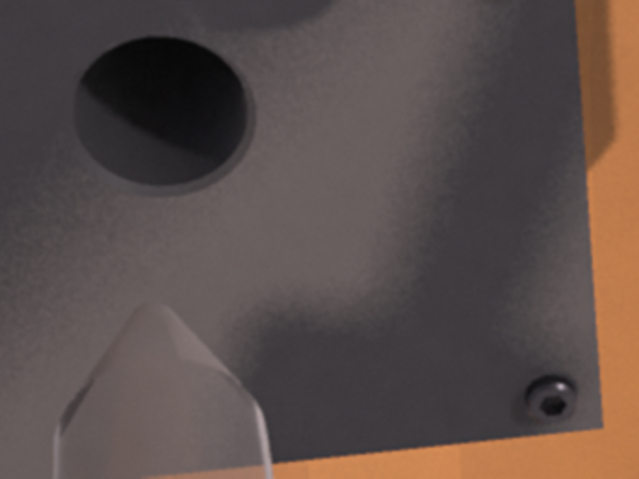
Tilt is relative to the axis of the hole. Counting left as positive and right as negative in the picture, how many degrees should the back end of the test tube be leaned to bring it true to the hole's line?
4°

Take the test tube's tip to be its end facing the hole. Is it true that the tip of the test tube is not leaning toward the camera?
Yes

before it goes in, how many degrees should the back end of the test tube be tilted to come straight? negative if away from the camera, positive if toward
-3°
